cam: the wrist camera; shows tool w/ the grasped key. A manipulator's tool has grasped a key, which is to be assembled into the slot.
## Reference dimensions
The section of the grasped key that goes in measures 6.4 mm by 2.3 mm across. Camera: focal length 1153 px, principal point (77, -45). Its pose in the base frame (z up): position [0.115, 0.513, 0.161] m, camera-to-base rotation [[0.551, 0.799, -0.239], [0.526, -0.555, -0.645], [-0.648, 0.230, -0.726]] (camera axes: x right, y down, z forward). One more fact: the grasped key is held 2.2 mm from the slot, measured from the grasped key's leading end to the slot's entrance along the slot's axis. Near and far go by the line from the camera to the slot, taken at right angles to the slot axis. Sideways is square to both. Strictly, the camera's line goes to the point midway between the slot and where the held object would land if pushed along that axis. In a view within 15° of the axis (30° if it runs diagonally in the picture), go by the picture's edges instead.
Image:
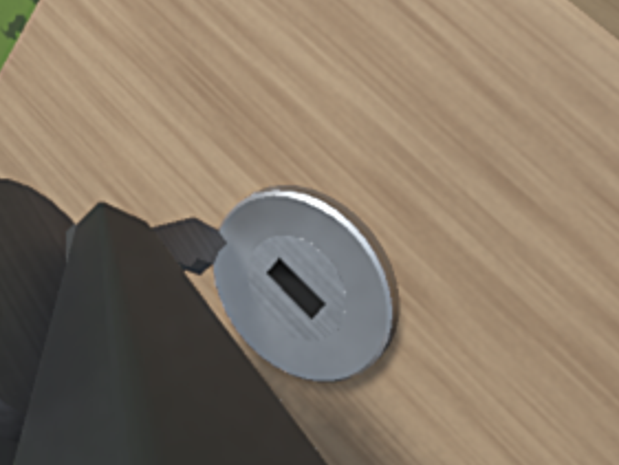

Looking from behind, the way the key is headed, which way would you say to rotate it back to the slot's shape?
Counterclockwise.
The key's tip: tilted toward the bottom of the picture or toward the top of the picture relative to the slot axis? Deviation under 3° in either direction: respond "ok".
down
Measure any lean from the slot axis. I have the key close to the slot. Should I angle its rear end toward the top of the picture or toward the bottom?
Bottom
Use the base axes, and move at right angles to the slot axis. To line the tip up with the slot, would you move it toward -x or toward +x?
+x
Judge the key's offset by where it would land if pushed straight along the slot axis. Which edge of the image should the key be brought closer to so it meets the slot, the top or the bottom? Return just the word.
bottom
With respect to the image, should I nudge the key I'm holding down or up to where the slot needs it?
down
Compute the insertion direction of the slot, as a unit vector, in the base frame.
[0.02, -0.07, -1.00]
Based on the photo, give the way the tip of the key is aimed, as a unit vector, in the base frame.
[0.17, -0.25, -0.95]
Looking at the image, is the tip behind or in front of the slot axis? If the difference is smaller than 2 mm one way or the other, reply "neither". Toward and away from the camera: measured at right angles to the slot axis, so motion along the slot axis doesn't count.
behind
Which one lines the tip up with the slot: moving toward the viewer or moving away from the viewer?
toward
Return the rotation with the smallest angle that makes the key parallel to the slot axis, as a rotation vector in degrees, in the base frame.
[10, 9, 0]
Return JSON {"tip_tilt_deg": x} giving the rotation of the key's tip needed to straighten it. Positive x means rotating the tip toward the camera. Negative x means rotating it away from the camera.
{"tip_tilt_deg": 11}
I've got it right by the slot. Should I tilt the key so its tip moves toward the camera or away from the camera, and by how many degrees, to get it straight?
Tip toward the camera, 11°
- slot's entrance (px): (295, 288)
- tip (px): (215, 241)
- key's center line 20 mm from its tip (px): (120, 270)
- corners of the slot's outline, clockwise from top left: (279, 256), (326, 303), (311, 320), (265, 272)
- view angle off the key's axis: 30°
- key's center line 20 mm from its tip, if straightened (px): (113, 312)
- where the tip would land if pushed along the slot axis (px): (225, 235)
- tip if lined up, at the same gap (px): (286, 296)
